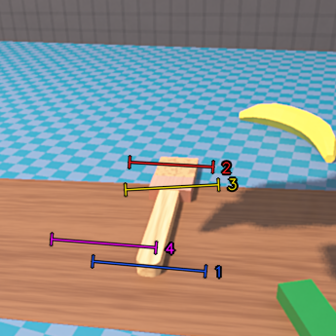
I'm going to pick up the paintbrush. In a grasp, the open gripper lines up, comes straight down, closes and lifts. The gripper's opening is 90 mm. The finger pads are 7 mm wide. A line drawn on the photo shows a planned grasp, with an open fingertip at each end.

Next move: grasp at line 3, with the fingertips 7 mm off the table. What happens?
It's held firmly, and lifts cleanly.
